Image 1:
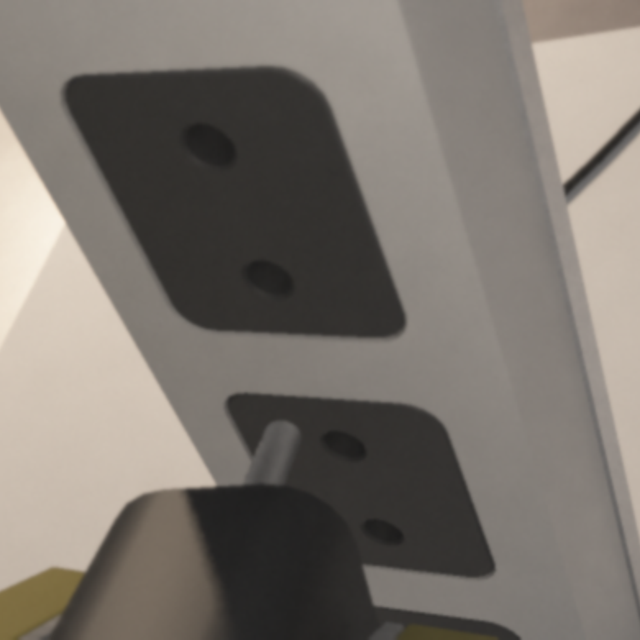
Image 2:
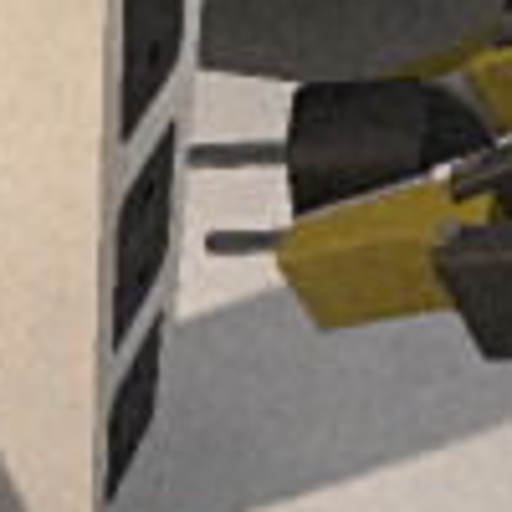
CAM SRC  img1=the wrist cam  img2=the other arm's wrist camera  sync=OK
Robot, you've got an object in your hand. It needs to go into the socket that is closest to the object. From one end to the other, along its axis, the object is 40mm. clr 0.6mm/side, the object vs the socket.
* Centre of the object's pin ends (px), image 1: (303, 496)
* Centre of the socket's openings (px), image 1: (363, 491)
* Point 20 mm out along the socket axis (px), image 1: (311, 632)
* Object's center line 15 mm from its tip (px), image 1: (269, 591)
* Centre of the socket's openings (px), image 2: (144, 237)
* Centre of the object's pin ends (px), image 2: (198, 201)
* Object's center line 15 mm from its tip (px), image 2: (284, 197)
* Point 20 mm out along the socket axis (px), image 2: (249, 267)
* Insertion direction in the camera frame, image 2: [-0.92, -0.25, 0.30]
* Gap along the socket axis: 9.8 mm
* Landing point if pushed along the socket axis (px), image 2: (145, 187)
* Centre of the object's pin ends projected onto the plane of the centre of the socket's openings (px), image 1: (330, 431)

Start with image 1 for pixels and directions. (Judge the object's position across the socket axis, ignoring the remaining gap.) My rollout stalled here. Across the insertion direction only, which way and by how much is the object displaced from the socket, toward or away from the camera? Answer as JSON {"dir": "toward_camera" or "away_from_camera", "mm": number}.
{"dir": "toward_camera", "mm": 10.5}

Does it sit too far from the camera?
No.

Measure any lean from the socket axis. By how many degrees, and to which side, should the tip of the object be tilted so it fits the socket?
3° to the right

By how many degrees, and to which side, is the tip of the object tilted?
3° to the left

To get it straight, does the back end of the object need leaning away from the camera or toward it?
Away from the camera

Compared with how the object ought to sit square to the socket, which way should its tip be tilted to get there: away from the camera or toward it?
Toward it

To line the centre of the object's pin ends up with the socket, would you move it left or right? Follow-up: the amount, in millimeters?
6.8 mm right
